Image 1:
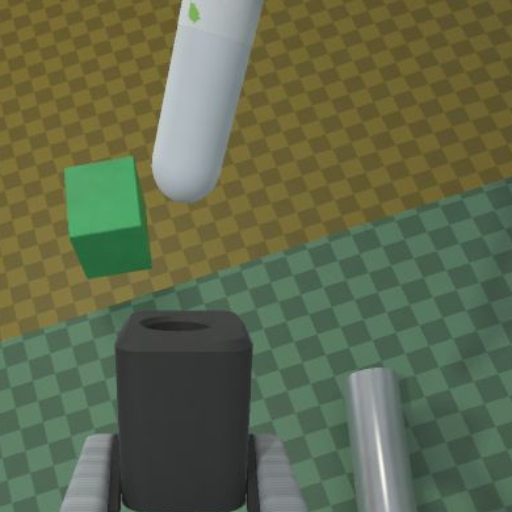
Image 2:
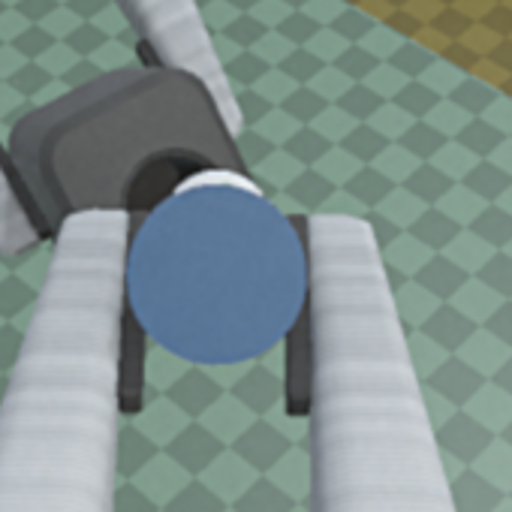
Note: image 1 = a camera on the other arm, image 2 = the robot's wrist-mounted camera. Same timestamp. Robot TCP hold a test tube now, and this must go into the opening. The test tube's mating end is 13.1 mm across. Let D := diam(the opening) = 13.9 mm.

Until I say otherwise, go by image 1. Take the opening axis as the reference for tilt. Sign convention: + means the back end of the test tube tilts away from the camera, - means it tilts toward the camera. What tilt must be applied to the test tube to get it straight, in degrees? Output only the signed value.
+8
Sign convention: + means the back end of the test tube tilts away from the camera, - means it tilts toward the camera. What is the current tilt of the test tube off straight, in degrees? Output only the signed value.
-8
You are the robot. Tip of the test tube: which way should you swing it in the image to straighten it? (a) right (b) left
a
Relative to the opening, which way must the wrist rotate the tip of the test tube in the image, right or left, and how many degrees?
Right, 14 degrees
